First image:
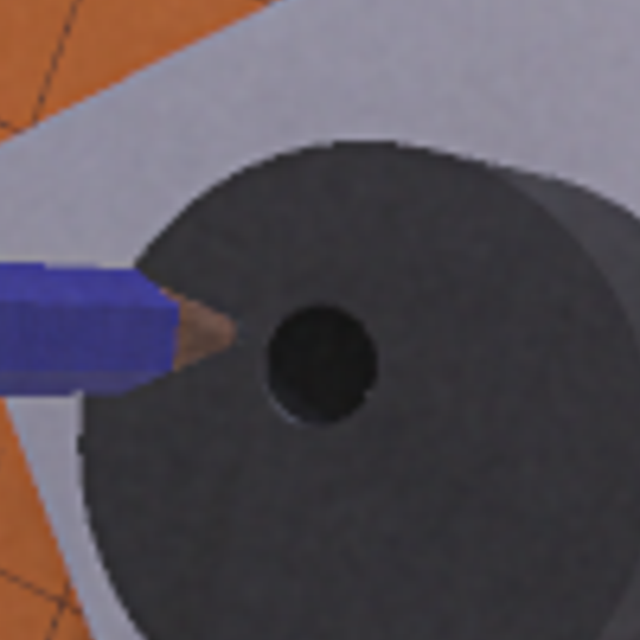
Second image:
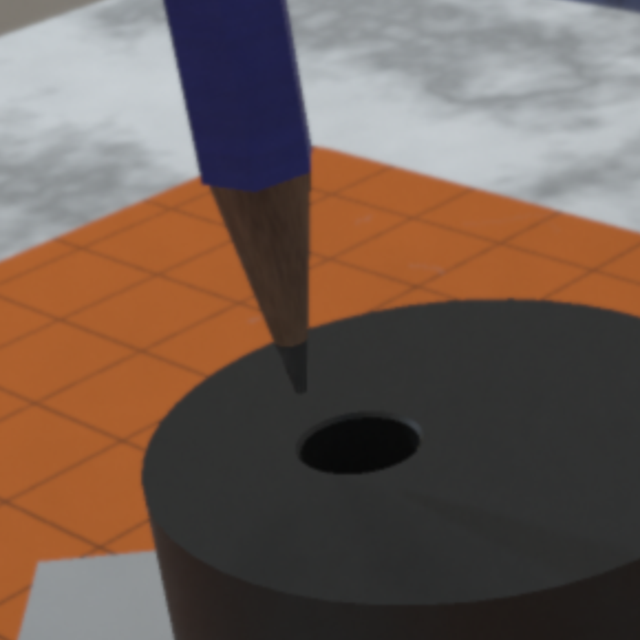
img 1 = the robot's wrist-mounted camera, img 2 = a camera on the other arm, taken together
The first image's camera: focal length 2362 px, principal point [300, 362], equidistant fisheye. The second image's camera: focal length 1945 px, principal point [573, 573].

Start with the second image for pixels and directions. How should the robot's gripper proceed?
Swing the held pencil's tail end 3° away from the camera, pivoting on its leading end. Move the held pencil 4.1 mm right and 2.0 mm away from the camera. Then push it straight in.
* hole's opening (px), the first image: [317, 365]
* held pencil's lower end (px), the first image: [246, 332]
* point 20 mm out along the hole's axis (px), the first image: [219, 369]
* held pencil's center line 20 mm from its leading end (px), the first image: [123, 331]
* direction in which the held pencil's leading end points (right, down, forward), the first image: [0.43, -0.01, 0.90]
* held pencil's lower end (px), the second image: [300, 390]
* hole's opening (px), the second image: [359, 442]
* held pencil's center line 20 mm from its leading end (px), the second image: [255, 154]
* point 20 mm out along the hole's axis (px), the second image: [328, 212]
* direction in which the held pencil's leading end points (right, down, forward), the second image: [0.08, 0.80, 0.59]
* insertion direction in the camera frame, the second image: [0.06, 0.84, 0.55]
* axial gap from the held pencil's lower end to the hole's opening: 6.3 mm
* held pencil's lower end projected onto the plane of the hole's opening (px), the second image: [311, 460]
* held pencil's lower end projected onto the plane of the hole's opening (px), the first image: [276, 332]
